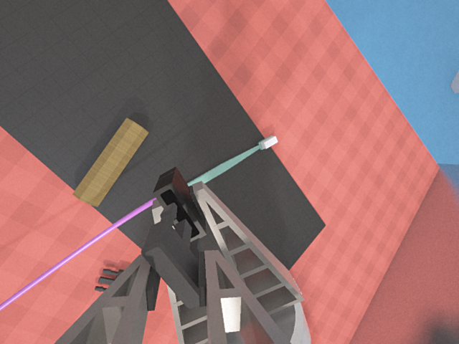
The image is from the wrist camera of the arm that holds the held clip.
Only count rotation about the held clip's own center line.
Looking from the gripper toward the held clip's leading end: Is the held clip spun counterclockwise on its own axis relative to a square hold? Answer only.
yes
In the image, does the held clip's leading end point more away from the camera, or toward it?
away
